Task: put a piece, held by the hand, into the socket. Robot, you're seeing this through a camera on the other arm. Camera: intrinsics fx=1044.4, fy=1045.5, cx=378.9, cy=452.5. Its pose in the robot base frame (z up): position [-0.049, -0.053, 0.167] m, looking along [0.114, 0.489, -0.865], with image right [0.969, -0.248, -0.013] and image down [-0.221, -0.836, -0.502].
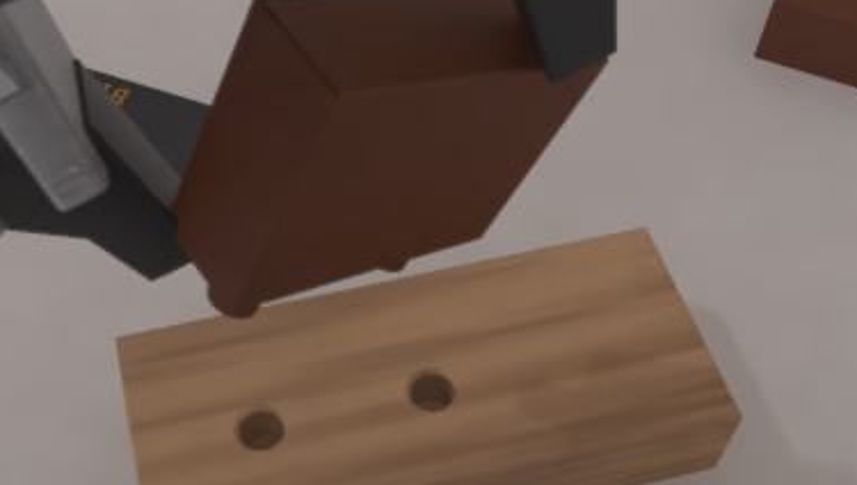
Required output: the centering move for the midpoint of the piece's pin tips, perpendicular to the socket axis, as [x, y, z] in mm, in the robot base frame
[3.0, -4.3, 0.0]
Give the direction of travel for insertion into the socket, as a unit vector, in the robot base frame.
[0.00, 0.00, -1.00]
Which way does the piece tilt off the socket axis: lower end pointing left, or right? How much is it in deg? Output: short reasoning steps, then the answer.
Lower end at (312, 277)
30 mm back along its center line: (403, 118)
If it were straight, that would be at (295, 115)
The difference has a component of 108.5 px right
At about 8.15 px/mm, that's 108.5 / 8.15 = 13.3 mm
Its upper end leans asin(13.3 / 30) = 26° that way, so its lower end points left
Answer: left, 26°
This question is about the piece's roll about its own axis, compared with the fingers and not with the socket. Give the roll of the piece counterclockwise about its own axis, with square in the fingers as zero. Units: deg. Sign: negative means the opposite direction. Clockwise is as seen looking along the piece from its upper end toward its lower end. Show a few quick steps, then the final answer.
Across its lower end, its midline runs from (298, 258) to (326, 295)
Square in the fingers, that would run from (306, 258) to (317, 296)
So it's rolled about 23° counterclockwise
Answer: 23
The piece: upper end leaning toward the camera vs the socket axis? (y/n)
no
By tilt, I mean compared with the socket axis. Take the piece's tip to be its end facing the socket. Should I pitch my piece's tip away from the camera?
Yes.
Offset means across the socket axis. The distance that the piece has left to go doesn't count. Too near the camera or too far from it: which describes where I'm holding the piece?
Too far from it.
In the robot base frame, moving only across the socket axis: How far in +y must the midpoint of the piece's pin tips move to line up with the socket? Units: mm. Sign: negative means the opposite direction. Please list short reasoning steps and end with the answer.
Move right ≈ 3.7 mm, along [0.99, -0.15, 0.00]
Move away from the camera ≈ -3.8 mm, along [0.15, 0.99, 0.00]
y: 3.7 × -0.15 + -3.8 × 0.99 = -4.3 mm
Answer: -4.3
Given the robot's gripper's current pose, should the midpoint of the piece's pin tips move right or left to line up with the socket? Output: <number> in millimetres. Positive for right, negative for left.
3.7
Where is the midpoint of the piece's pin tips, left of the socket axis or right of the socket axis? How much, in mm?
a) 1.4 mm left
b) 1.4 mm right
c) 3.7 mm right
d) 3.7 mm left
d
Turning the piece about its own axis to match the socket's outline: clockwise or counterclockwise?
clockwise
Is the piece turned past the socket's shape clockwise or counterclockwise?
counterclockwise
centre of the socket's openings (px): (347, 409)
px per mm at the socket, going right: 5.9
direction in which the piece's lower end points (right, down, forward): [-0.43, 0.54, 0.73]
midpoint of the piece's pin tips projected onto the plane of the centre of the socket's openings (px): (324, 392)
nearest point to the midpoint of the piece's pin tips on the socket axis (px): (339, 295)
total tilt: 27°
